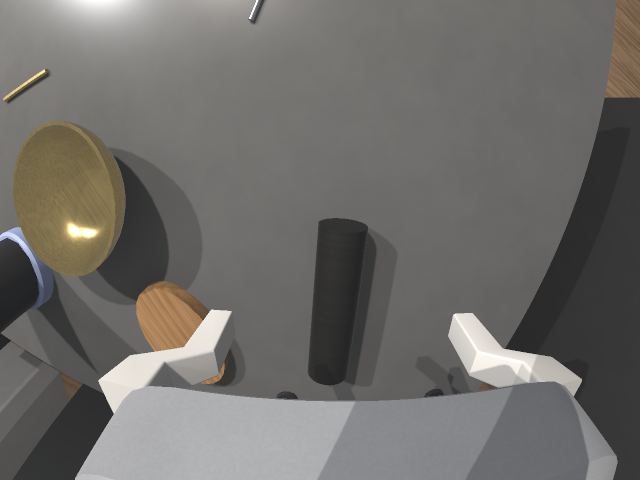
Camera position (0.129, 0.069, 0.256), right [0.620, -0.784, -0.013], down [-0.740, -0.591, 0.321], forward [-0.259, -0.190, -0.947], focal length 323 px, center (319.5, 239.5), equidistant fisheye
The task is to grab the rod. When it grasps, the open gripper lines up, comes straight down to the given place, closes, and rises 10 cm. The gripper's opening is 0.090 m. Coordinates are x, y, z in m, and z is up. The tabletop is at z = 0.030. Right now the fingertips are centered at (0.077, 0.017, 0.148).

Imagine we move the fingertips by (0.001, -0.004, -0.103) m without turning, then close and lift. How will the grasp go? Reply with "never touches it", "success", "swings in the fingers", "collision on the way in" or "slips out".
success

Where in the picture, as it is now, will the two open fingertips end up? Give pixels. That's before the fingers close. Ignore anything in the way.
(277, 244) and (404, 247)

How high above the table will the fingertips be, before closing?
0.016 m

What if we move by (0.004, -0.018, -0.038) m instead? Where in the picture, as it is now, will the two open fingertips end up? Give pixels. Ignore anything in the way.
(285, 297) and (453, 298)

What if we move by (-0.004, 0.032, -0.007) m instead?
(172, 277) and (388, 284)

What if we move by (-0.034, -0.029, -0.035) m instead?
(261, 355) and (418, 356)

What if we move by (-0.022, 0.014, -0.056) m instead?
(219, 282) and (374, 286)
